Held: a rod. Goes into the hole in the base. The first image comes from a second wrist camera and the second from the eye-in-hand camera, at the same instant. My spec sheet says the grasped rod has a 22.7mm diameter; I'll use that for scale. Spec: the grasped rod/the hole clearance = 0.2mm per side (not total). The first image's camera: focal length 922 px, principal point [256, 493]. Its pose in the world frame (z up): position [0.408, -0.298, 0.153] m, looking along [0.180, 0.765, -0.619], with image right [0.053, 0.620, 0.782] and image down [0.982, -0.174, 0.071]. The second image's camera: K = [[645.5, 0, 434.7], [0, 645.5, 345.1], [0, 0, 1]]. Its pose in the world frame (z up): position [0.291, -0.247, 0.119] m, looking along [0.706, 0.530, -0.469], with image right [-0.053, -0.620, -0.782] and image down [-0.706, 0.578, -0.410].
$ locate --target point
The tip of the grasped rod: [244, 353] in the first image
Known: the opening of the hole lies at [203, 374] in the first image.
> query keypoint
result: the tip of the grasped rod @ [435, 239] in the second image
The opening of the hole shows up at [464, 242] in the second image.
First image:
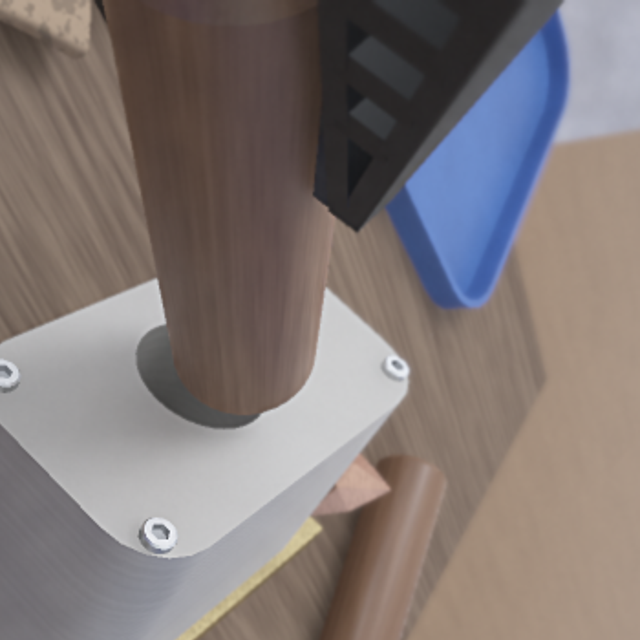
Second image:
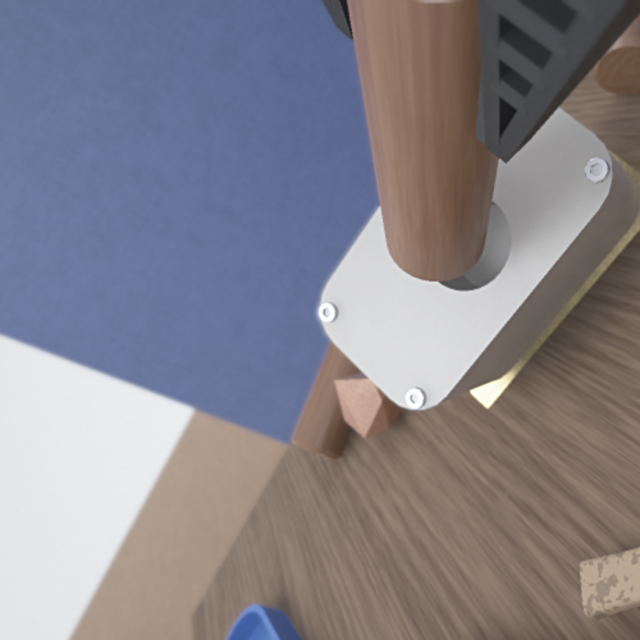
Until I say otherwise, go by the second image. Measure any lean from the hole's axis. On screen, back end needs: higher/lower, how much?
Lower, 26°

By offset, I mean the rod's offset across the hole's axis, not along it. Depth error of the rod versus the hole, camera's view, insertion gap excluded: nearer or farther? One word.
farther

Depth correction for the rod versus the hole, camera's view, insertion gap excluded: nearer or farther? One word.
nearer

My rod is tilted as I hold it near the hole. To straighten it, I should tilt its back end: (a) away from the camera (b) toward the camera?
a

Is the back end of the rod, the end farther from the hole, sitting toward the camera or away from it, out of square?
Toward the camera
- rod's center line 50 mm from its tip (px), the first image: [238, 148]
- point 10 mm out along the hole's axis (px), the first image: [226, 331]
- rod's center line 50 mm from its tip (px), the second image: [435, 93]
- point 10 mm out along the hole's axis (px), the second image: [448, 239]
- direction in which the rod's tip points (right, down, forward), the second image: [0.00, 0.30, 0.95]
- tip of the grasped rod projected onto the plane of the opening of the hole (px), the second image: [447, 241]
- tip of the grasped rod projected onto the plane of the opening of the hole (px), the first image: [227, 383]

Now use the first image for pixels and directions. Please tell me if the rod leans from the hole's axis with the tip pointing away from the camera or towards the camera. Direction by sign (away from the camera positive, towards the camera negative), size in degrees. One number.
29

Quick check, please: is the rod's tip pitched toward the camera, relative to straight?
No

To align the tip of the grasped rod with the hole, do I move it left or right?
left
